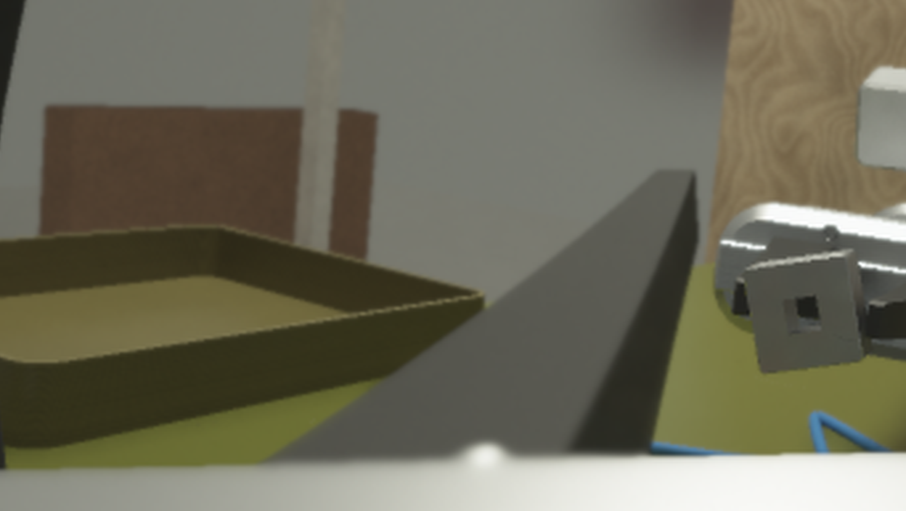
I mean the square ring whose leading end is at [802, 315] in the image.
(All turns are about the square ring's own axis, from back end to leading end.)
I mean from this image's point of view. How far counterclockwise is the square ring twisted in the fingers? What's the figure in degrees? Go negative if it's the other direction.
17.2
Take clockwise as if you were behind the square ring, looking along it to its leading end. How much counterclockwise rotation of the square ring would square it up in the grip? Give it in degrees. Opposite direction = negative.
17.2
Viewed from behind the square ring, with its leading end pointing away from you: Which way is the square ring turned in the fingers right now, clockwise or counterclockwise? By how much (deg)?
17.2° clockwise
